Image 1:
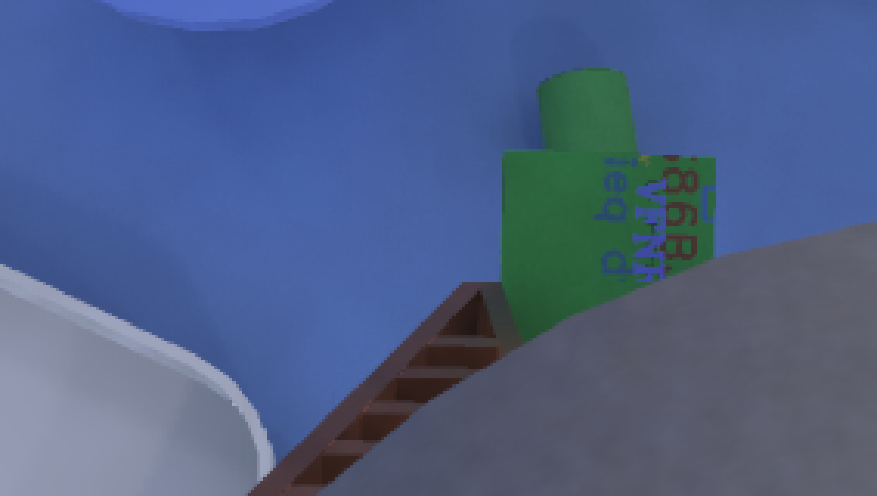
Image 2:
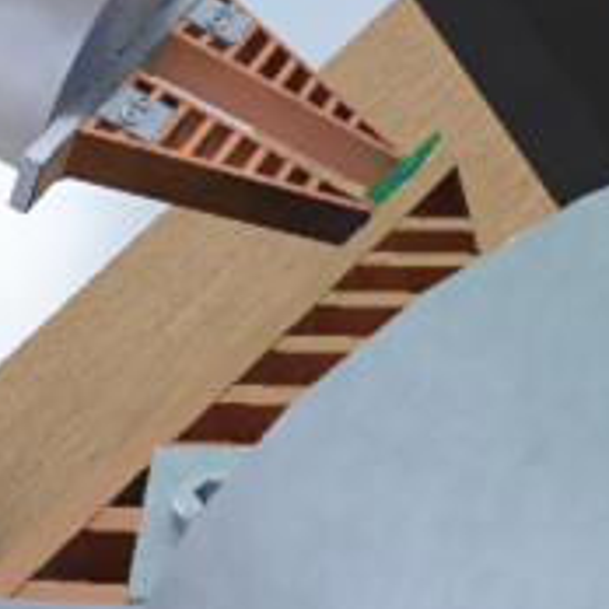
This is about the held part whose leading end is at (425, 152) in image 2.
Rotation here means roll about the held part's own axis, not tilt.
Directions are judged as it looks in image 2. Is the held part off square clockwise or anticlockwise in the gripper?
clockwise

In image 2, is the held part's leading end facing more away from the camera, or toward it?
toward
